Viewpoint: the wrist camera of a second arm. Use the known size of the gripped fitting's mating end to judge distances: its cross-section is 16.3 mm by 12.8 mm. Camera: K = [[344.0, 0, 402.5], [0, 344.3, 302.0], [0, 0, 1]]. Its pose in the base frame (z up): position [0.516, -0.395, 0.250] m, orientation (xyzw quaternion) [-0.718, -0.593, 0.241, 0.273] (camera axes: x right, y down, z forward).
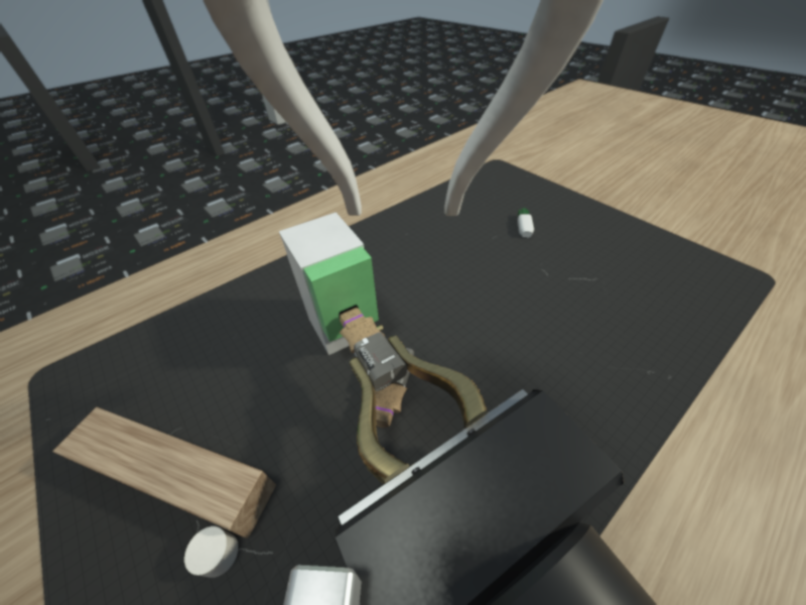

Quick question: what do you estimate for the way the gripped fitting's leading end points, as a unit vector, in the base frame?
[-0.94, -0.35, 0.00]
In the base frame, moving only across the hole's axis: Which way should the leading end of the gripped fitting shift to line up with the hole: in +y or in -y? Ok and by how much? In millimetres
0.8 mm +y
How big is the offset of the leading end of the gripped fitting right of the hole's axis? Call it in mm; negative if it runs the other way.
-0.8
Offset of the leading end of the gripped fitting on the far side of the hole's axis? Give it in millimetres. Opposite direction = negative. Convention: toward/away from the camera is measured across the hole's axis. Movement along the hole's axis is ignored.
-0.2
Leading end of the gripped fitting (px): [349, 315]
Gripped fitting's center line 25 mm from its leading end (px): [365, 338]
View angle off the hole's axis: 50°
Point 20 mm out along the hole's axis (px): [360, 329]
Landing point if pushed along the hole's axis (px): [347, 312]
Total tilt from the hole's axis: 0°
